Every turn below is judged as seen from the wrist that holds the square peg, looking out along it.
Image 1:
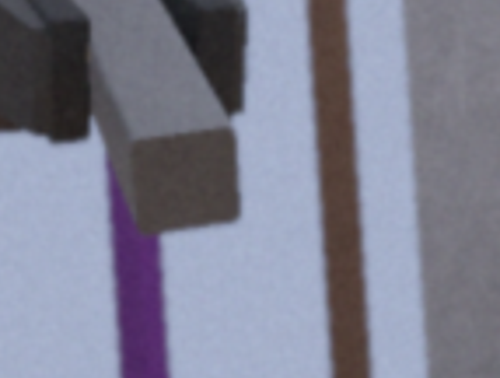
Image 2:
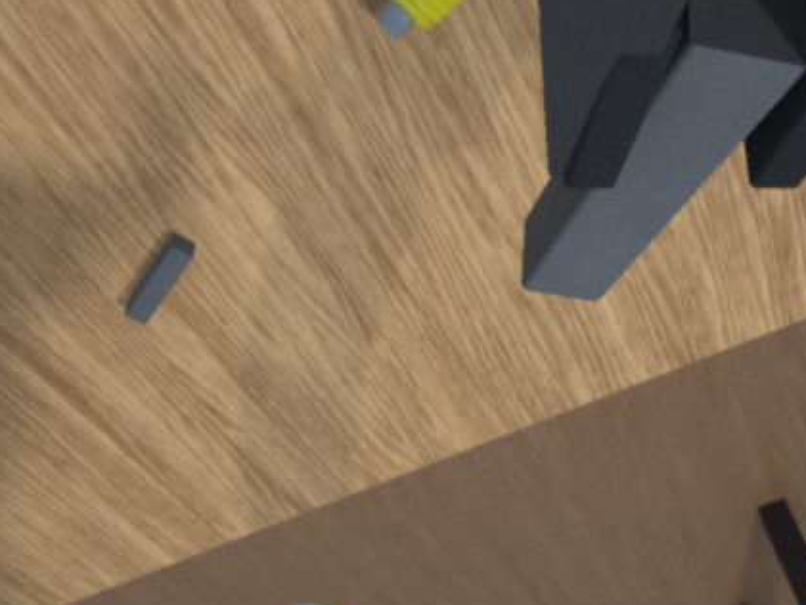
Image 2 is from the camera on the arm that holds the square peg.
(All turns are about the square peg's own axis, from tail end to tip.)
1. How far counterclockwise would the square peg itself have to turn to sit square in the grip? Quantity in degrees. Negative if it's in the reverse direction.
6
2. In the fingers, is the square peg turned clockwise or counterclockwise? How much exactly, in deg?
6° clockwise
